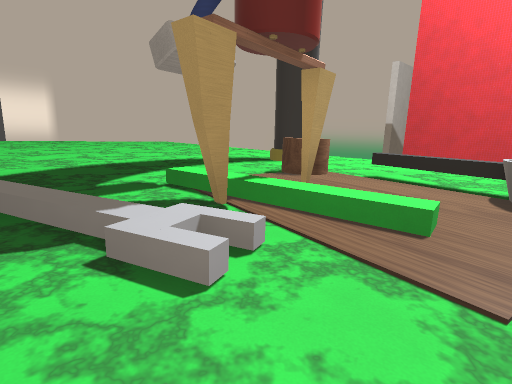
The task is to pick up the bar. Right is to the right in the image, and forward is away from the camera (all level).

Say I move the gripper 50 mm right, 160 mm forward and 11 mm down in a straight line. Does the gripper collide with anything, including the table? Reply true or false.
true
